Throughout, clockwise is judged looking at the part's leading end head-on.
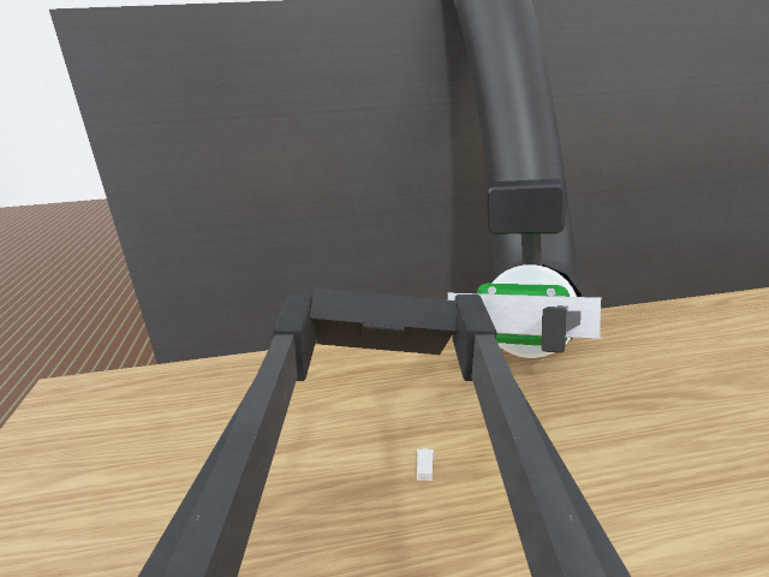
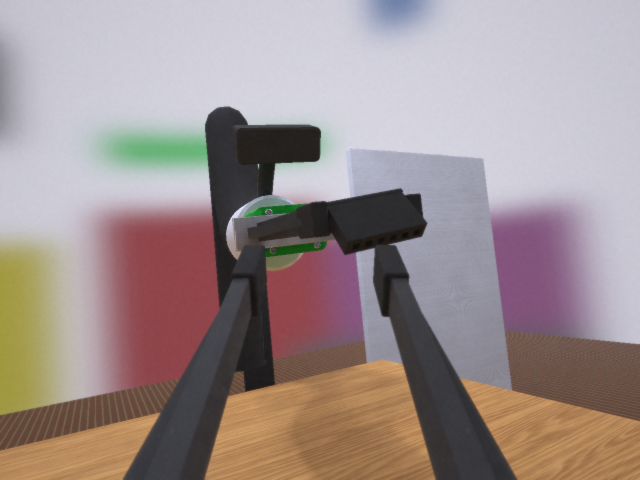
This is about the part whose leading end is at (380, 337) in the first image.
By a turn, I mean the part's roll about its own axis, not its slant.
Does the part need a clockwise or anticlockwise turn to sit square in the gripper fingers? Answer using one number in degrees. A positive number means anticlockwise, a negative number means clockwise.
-4

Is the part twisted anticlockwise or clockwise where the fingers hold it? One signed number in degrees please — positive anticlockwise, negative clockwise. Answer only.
4
